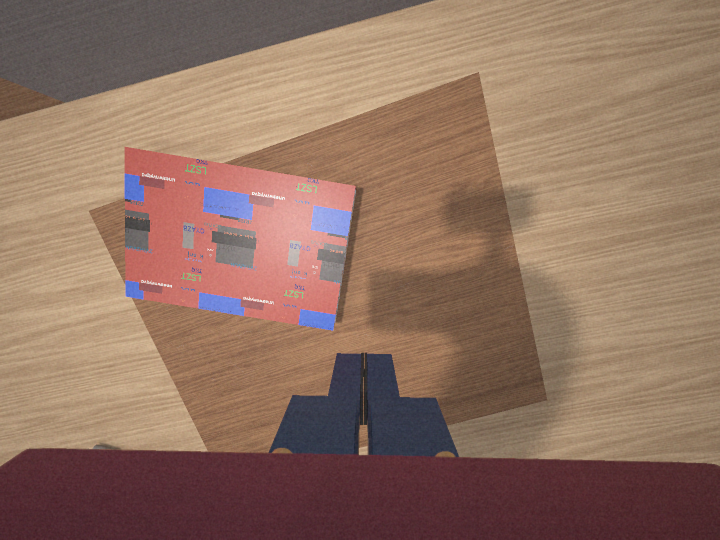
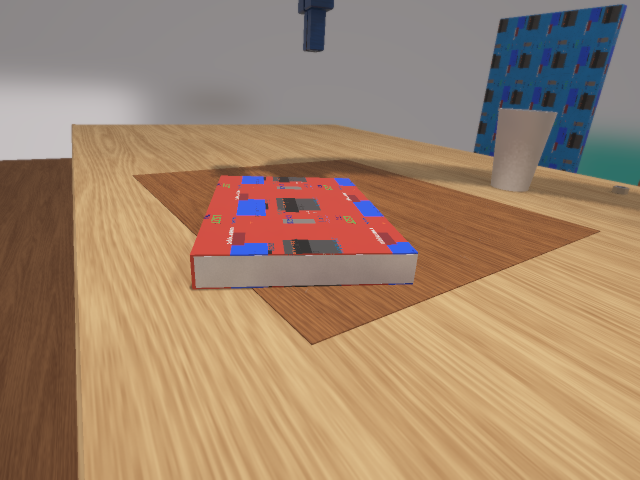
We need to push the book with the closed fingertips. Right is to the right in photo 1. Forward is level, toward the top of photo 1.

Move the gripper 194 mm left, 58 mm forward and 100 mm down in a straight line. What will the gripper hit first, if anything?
Nothing
